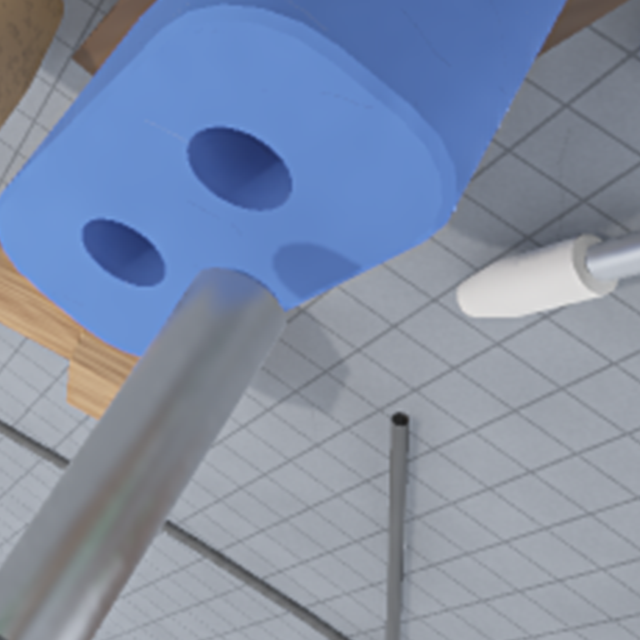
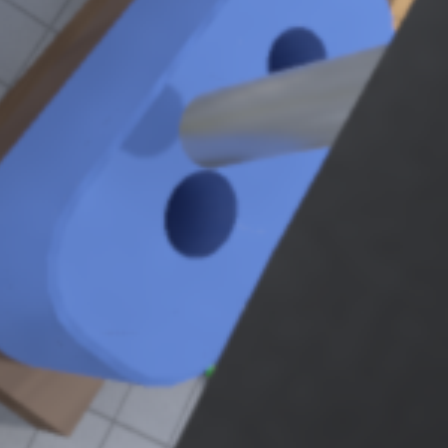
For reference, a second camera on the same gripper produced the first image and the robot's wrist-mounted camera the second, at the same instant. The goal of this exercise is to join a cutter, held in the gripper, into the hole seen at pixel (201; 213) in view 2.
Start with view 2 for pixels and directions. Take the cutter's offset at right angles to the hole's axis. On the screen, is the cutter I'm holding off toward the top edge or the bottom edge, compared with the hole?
top
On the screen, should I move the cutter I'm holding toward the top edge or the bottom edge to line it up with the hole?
bottom
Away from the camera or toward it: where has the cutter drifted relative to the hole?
Toward it
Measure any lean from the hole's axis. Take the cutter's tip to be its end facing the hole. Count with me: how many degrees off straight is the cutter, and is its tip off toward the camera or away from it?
2 degrees, toward the camera.
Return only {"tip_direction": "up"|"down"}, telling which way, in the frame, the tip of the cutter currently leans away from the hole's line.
{"tip_direction": "down"}
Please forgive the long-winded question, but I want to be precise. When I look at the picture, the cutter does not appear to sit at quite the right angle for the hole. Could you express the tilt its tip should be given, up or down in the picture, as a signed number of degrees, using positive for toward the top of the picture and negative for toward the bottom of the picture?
+3°
